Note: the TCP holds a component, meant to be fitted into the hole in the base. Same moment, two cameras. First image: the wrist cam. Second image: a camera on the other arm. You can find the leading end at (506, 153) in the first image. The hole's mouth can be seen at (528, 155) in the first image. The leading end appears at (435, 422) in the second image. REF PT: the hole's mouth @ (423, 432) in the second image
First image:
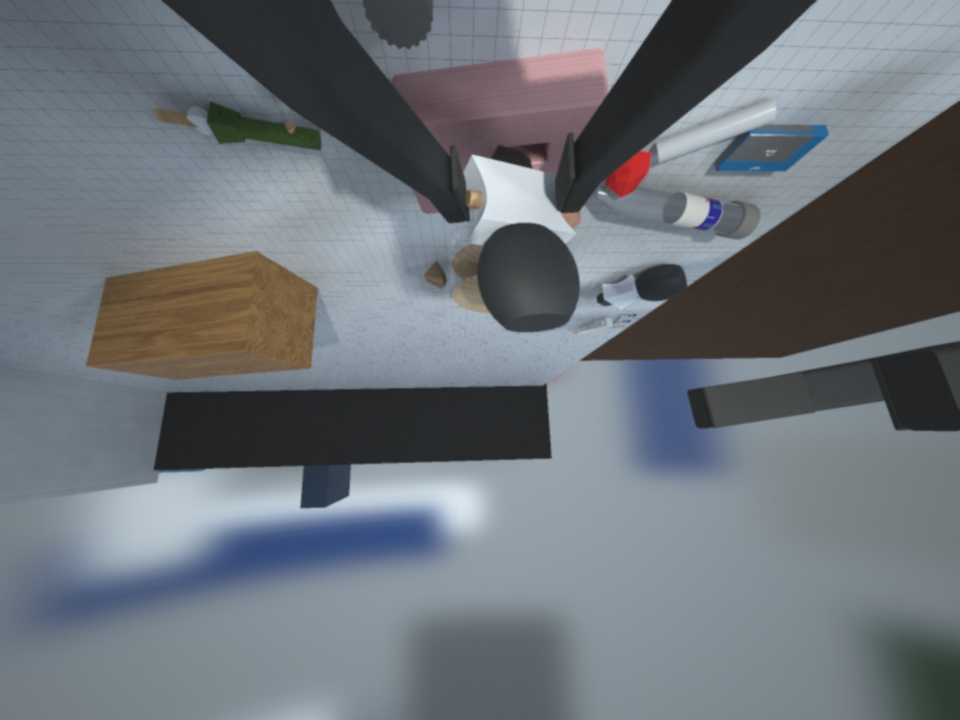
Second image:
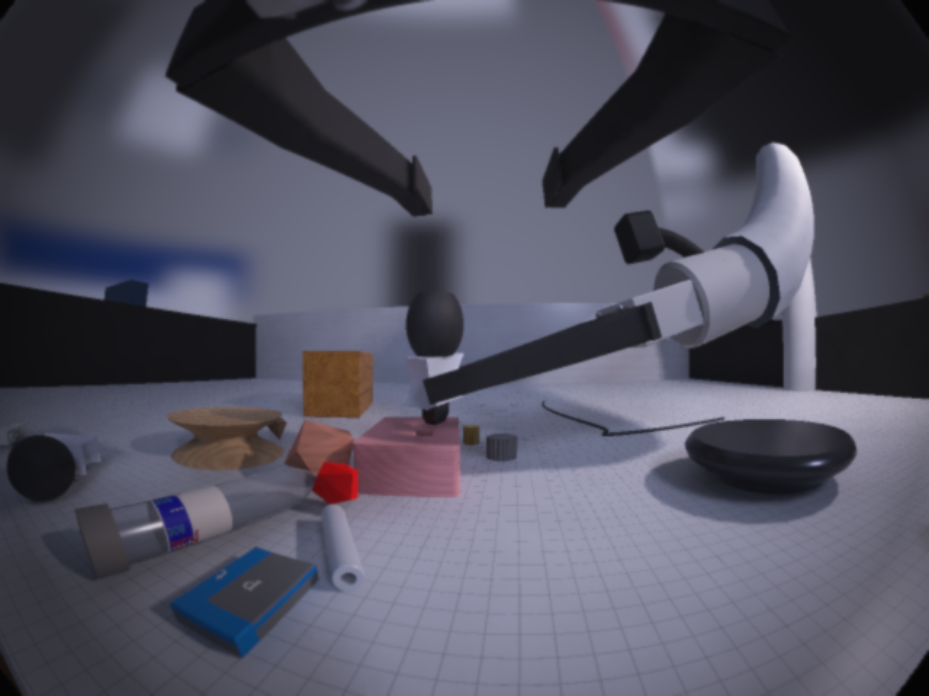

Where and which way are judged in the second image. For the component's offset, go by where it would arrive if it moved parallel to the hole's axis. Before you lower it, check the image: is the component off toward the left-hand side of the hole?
No
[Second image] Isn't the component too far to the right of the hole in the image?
Yes
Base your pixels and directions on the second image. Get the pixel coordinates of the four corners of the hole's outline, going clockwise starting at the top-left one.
(416, 429), (433, 429), (431, 435), (413, 435)
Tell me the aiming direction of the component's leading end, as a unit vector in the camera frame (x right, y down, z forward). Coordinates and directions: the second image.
[0.00, 1.00, 0.06]
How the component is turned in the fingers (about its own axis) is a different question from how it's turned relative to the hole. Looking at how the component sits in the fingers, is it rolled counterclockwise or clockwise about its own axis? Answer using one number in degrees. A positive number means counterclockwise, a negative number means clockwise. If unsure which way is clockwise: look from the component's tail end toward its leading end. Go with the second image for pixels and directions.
-29
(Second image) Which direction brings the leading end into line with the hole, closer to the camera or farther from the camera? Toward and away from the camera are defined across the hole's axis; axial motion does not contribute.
Closer
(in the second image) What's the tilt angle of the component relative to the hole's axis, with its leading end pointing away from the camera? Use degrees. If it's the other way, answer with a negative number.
6
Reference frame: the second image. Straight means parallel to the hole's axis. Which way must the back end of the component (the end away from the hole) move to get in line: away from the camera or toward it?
Away from the camera
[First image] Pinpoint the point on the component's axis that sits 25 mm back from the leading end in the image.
(515, 203)
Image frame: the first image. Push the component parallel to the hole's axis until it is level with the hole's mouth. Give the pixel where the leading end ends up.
(506, 145)
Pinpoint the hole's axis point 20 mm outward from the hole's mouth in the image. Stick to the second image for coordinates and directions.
(423, 399)
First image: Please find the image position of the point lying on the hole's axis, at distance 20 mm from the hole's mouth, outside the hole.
(530, 193)
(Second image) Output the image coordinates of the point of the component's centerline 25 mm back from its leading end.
(435, 382)
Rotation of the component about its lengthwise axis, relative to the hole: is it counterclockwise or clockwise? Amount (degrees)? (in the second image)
29° clockwise
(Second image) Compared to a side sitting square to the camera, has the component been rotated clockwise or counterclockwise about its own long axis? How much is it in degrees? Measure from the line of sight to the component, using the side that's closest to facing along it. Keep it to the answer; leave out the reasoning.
32° clockwise
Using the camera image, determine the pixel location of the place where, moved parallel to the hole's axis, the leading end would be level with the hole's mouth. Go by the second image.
(435, 429)
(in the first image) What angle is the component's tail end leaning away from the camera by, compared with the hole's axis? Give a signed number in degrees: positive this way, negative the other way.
0
